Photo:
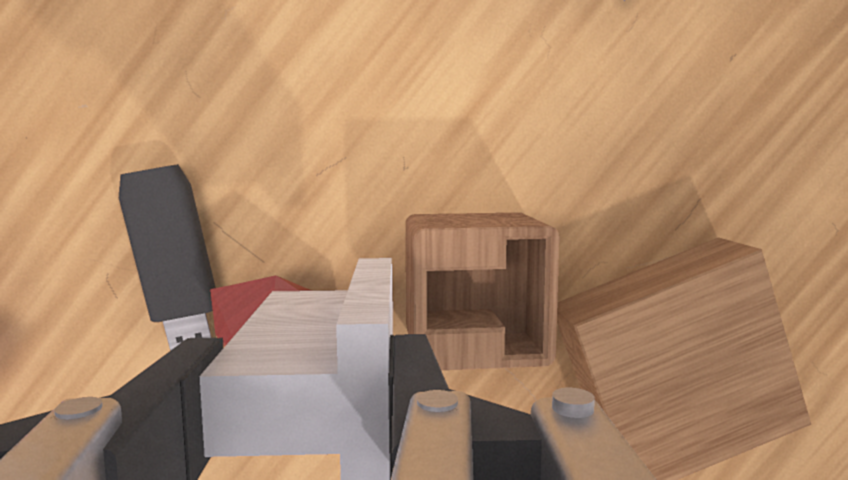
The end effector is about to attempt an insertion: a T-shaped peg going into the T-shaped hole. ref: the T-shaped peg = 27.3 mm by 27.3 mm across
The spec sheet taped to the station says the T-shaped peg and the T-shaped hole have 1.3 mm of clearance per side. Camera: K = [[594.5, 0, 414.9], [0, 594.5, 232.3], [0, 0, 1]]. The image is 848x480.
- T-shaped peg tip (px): (333, 317)
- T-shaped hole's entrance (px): (486, 299)
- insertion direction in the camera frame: [-0.09, -0.15, 0.98]
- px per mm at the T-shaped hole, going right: 4.0
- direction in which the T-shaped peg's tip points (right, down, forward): [-0.03, -0.15, 0.99]
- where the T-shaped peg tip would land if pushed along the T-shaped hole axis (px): (334, 307)
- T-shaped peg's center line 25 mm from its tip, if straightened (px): (326, 355)
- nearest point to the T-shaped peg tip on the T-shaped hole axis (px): (493, 308)
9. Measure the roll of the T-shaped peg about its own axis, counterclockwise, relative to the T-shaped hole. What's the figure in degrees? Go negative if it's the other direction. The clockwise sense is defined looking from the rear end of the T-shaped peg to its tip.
0.0
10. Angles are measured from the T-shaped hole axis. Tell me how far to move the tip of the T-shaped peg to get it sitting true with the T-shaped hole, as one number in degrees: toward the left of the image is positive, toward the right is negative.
3.0°
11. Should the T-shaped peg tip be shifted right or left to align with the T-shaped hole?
right
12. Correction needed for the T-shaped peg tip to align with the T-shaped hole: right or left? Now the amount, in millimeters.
36.4 mm right
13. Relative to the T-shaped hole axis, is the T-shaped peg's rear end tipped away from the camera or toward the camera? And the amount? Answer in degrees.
1.3° toward
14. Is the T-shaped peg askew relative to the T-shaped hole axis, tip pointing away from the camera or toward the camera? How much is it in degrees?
1.3° away
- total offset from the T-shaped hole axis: 37.6 mm
